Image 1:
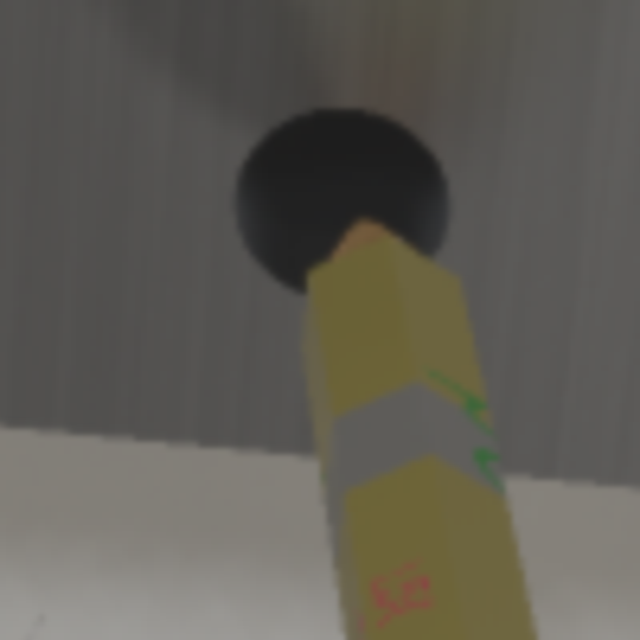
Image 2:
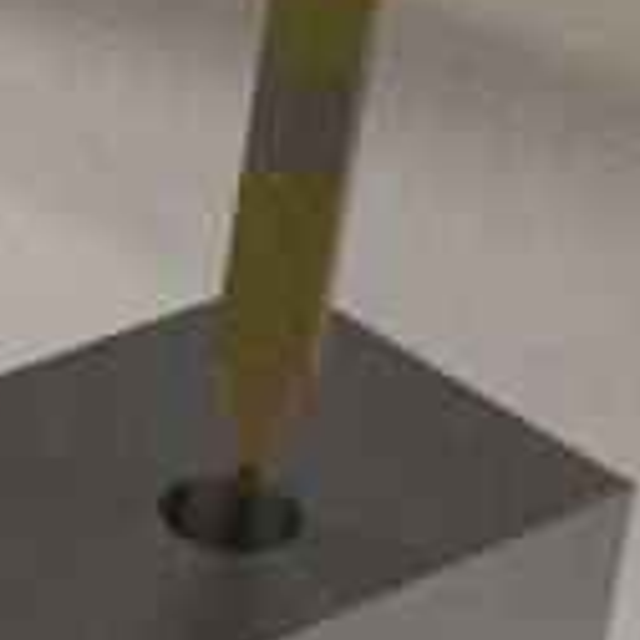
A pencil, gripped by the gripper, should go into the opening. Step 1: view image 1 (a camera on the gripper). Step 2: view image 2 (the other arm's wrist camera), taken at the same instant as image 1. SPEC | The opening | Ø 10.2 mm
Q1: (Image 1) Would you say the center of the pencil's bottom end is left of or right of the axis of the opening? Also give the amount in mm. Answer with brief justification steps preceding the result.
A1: Leading end at (364, 225), opening at (342, 205)
Gap along the axis ≈ 1.7 mm
Pushed straight in, it lands at (365, 208)
Its miss has a component of 23.6 px right
Scale that way ≈ 21.27 px/mm
Offset = 23.6 / 21.27 = 1.1 mm
Answer: Right, 1.1 mm
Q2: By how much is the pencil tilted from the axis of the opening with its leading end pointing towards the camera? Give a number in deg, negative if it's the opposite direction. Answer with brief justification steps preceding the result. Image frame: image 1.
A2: Leading end at (364, 225)
30 mm back along its center line: (418, 519)
If it were straight, that would be at (339, 544)
The difference has a component of 29.3 px towards the camera
At about 20.76 px/mm, that's 29.3 / 20.76 = 1.4 mm
Its back end leans asin(1.4 / 30) = 3° that way, so its leading end points away from the camera
Answer: -3
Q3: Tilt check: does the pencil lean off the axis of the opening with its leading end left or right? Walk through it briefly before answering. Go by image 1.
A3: Leading end at (364, 225)
30 mm back along its center line: (418, 519)
If it were straight, that would be at (339, 544)
The difference has a component of 76.5 px right
At about 23.94 px/mm, that's 76.5 / 23.94 = 3.2 mm
Its back end leans asin(3.2 / 30) = 6° that way, so its leading end points left
Answer: Left
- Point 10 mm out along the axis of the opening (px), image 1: (333, 303)
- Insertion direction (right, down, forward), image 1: [-0.01, -0.47, 0.88]
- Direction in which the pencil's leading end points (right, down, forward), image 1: [-0.13, -0.43, 0.89]
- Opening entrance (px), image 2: (230, 513)
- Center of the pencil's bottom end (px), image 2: (245, 488)
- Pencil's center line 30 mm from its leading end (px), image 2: (312, 82)
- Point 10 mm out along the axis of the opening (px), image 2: (246, 390)
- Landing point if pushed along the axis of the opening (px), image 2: (242, 509)
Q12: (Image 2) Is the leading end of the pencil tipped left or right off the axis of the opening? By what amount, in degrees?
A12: Left, 2°
